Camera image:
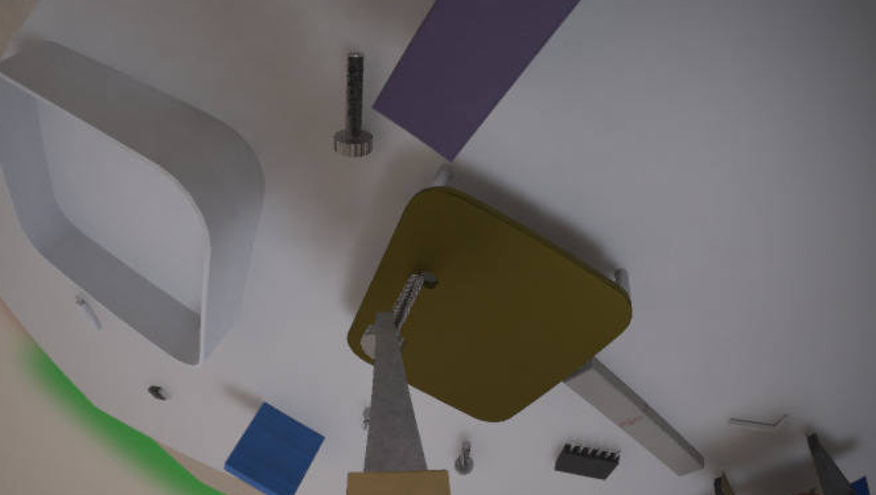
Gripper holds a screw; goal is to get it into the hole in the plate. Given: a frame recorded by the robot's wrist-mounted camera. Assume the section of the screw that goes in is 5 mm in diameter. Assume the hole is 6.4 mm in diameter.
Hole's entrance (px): (427, 280)
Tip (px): (416, 279)
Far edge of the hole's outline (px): (424, 286)
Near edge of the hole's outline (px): (430, 273)
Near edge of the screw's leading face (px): (419, 274)
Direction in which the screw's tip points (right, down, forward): [0.42, -0.65, 0.63]
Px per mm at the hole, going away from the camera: 2.2
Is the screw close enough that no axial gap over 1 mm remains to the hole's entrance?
Yes
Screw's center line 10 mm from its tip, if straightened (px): (407, 300)
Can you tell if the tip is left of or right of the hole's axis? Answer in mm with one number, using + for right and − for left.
-3.2
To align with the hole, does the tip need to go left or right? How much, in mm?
3.2 mm right
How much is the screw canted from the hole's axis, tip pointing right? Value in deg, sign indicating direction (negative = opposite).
1.4
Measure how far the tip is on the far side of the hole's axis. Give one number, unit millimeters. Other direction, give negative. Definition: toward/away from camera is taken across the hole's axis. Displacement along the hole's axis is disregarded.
1.5
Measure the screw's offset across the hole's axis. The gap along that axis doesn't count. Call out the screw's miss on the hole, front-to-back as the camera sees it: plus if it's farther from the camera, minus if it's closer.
+1.5 mm
